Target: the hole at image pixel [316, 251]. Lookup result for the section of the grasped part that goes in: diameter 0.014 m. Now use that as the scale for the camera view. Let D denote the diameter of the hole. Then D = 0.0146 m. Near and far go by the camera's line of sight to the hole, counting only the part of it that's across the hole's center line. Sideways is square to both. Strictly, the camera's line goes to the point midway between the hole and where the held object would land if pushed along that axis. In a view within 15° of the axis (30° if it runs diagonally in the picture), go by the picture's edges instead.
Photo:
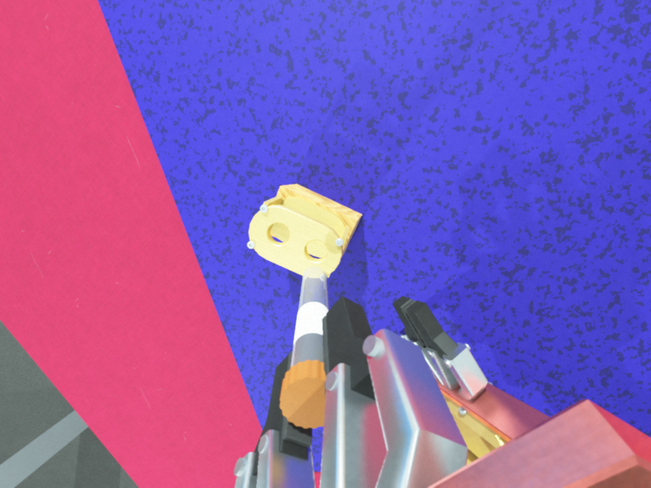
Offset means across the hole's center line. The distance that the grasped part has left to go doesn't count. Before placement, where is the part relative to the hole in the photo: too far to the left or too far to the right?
It's too far to the right.
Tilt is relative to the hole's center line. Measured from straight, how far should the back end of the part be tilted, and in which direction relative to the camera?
4°, away from the camera
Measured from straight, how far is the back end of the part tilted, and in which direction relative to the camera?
4°, toward the camera
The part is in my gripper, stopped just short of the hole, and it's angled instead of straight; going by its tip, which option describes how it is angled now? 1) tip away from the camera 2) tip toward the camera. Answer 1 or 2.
1
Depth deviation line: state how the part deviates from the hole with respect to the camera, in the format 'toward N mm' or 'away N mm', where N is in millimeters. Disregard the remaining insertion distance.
away 9 mm
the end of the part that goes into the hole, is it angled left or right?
left
